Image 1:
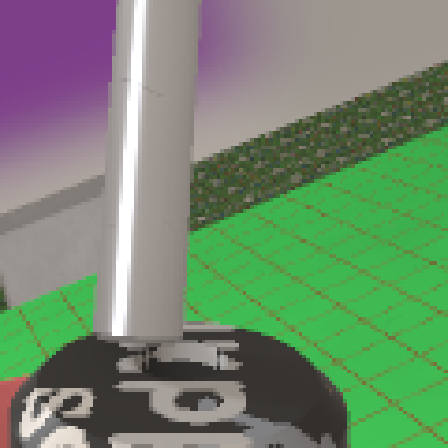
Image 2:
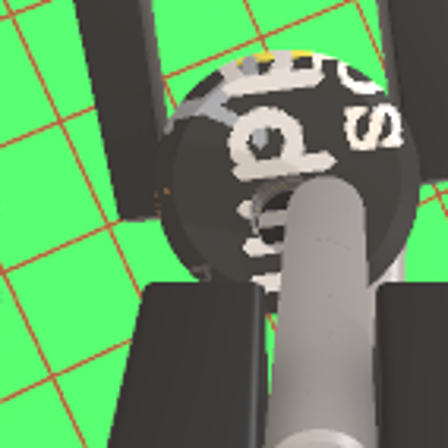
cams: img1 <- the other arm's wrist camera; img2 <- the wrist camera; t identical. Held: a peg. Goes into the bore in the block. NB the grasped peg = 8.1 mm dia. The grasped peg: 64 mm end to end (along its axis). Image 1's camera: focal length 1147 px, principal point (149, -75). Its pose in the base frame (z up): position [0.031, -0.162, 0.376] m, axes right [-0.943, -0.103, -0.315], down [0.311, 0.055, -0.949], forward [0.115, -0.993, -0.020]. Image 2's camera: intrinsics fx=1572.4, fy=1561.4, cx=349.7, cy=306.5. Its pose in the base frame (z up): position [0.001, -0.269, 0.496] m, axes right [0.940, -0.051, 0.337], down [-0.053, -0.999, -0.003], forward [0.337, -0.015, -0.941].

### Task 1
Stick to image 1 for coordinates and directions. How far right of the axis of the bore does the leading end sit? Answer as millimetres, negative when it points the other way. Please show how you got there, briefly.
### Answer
Leading end at (137, 341), bore at (181, 359)
Gap along the axis ≈ 1.5 mm
Pushed straight in, it lands at (137, 357)
Its miss has a component of 43.5 px left
Scale that way ≈ 11.27 px/mm
Offset = 43.5 / 11.27 = 3.9 mm
Answer: -3.9

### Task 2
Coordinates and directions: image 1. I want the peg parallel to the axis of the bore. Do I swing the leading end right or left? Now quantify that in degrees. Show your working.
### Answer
Leading end at (137, 341)
20 mm back along its center line: (151, 115)
If it were straight, that would be at (136, 118)
The difference has a component of 14.8 px right
At about 11.01 px/mm, that's 14.8 / 11.01 = 1.3 mm
Its rear end leans asin(1.3 / 20) = 4° that way, so its leading end points left
Answer: right, 4 degrees

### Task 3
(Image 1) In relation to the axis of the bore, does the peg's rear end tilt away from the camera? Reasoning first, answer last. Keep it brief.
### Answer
If it were straight, the peg would be seen about 67° from end-on
It's seen about 86° from end-on
Its rear end leans 86 - 67 = 19° away from the camera, so its leading end points towards the camera
Answer: yes
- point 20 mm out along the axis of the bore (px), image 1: (180, 136)
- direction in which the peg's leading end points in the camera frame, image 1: [-0.06, 0.96, -0.28]
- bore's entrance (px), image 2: (288, 213)
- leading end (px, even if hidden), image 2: (325, 211)
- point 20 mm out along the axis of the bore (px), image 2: (286, 204)
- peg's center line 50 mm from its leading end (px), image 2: (321, 404)
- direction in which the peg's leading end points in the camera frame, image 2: [-0.01, -0.35, 0.94]
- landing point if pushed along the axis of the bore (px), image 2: (325, 212)

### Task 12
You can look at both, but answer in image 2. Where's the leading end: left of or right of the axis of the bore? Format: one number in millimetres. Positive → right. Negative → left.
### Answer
3.9

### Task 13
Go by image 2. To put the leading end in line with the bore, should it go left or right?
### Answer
left

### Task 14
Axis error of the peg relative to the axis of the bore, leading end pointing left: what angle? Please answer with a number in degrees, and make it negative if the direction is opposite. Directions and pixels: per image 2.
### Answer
-1

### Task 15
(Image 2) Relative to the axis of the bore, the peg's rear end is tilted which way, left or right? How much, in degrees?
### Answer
left, 1 degree
